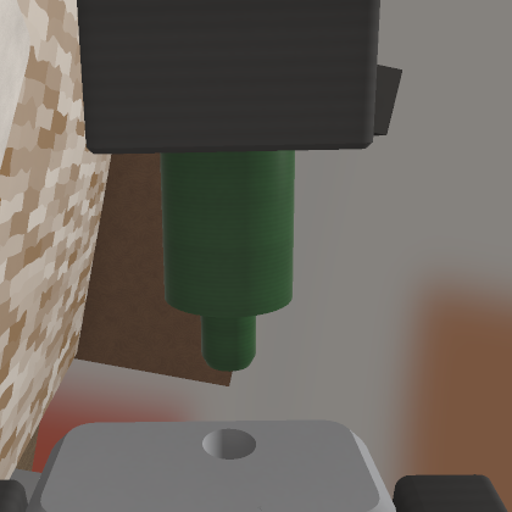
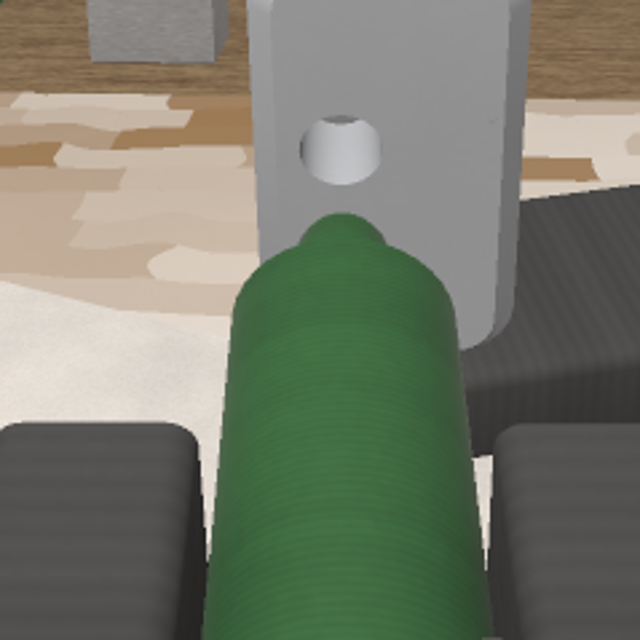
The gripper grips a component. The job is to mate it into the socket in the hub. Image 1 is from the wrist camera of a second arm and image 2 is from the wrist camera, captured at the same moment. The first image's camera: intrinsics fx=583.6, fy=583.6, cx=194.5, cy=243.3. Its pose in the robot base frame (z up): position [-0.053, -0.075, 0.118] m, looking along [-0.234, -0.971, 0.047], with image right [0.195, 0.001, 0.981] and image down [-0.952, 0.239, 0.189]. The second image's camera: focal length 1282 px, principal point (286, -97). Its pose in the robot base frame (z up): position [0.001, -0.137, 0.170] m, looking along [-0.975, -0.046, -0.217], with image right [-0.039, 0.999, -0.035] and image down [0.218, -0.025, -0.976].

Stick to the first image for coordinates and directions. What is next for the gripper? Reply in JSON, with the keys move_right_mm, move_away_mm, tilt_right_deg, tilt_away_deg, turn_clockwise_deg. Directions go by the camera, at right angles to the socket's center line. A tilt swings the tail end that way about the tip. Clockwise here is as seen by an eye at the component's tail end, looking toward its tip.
{"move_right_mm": 0.0, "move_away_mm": 0.0, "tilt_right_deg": 0, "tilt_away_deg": 0, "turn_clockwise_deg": 0}
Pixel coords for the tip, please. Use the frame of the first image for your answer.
(228, 361)
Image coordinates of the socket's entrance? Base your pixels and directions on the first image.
(229, 443)
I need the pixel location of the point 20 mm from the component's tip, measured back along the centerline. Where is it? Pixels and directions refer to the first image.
(227, 191)
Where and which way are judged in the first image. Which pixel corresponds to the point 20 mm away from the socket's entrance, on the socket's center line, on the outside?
(228, 285)
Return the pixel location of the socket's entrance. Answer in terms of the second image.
(341, 150)
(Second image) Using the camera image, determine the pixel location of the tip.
(342, 242)
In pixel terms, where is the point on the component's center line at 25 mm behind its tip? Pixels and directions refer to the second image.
(346, 559)
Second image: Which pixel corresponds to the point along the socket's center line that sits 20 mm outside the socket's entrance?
(343, 338)
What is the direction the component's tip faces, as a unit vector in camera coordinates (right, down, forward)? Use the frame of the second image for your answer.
[0.03, -0.42, 0.91]
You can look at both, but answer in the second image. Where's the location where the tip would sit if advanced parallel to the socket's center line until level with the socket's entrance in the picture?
(341, 150)
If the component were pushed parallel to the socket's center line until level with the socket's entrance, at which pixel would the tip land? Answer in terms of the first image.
(229, 443)
